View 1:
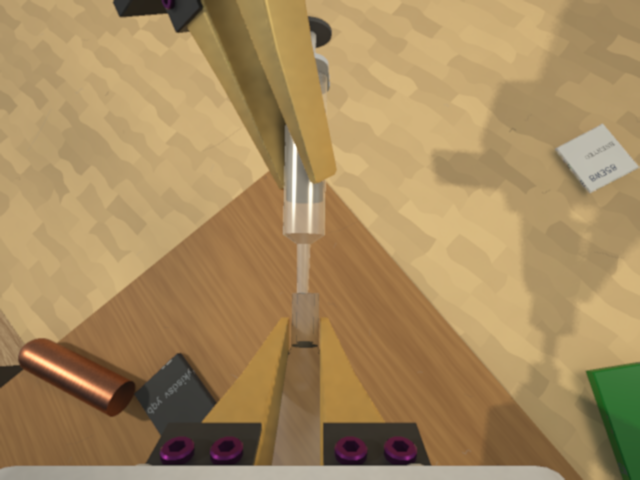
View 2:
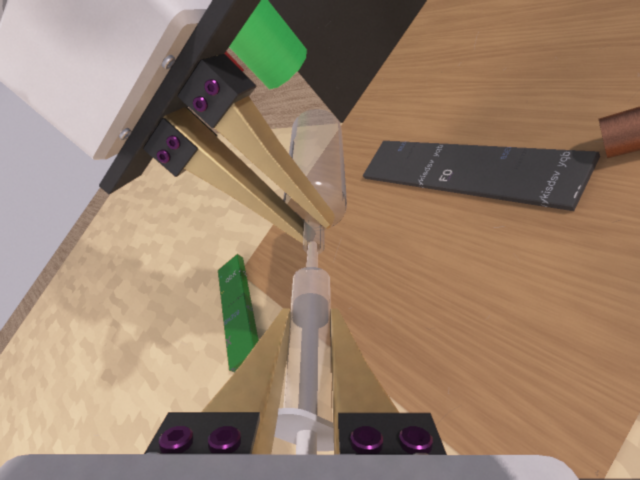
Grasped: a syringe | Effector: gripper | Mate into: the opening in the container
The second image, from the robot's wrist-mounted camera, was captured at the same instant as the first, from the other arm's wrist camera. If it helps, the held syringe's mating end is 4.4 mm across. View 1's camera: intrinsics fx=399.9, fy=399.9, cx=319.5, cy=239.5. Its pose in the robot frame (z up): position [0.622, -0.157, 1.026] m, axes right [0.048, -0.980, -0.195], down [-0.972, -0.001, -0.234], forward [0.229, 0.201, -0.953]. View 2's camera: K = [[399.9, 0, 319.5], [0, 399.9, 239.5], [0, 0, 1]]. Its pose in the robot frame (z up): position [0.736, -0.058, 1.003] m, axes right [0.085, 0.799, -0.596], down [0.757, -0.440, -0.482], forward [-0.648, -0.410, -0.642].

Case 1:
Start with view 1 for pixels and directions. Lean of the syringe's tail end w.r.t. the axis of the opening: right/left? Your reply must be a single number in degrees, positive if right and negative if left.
0.0

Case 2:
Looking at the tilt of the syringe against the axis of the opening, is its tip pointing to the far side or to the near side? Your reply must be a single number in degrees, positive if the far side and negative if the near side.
0.0

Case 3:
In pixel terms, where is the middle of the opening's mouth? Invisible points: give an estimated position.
[305, 293]

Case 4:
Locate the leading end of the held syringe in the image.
[302, 292]

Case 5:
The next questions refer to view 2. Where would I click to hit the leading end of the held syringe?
[312, 244]

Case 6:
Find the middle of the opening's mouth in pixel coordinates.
[313, 247]

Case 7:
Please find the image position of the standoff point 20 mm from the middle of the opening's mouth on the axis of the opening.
[312, 285]

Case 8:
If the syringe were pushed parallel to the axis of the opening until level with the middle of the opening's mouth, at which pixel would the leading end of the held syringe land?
[312, 244]

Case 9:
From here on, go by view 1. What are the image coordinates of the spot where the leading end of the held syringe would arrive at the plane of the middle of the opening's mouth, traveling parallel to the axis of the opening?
[302, 293]
